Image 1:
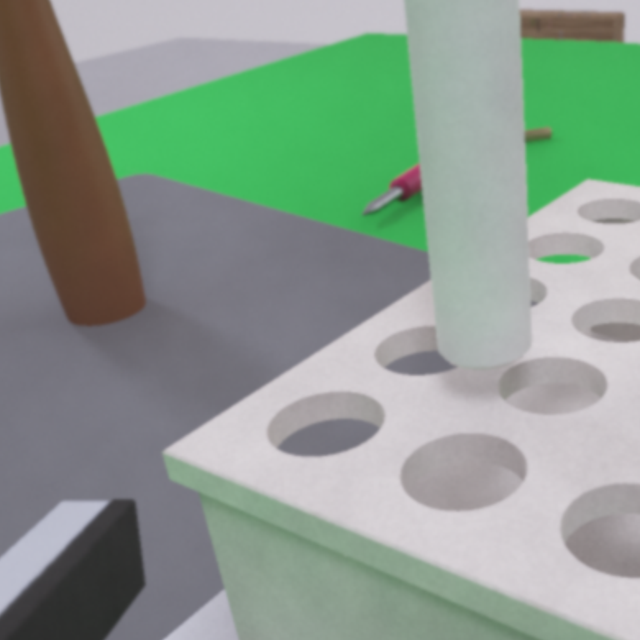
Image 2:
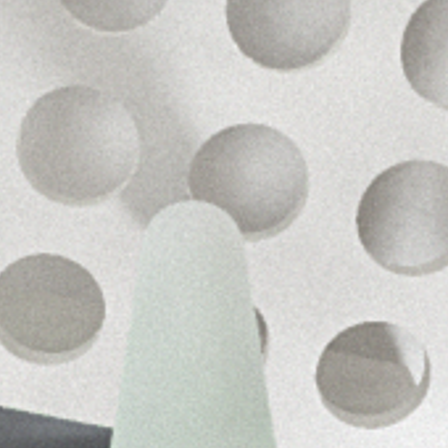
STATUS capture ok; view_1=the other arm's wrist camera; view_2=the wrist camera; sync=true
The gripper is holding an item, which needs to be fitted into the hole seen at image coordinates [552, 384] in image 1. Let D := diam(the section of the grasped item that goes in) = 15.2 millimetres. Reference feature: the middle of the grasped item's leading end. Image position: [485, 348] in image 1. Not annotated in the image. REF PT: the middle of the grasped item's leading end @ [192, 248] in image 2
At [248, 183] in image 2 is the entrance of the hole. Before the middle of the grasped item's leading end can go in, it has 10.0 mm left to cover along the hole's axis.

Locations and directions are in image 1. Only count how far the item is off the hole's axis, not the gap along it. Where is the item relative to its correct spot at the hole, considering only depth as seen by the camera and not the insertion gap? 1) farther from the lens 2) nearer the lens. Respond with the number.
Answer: 2
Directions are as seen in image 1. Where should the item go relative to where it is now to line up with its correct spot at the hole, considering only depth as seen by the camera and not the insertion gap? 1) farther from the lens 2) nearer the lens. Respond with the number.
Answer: 1
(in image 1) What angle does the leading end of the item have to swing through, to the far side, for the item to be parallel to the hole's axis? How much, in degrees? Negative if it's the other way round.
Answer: 0
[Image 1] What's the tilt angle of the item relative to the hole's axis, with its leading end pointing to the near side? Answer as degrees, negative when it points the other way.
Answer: 0
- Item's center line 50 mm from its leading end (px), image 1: [463, 22]
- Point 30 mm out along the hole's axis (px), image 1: [548, 218]
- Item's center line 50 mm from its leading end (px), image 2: [193, 376]
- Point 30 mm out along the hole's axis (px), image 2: [259, 234]
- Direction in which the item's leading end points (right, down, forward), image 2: [-0.01, -0.27, 0.96]
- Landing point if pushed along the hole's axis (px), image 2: [192, 231]
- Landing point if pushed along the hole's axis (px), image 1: [489, 400]
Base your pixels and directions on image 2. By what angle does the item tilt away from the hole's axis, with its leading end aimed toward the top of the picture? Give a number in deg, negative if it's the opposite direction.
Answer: 0
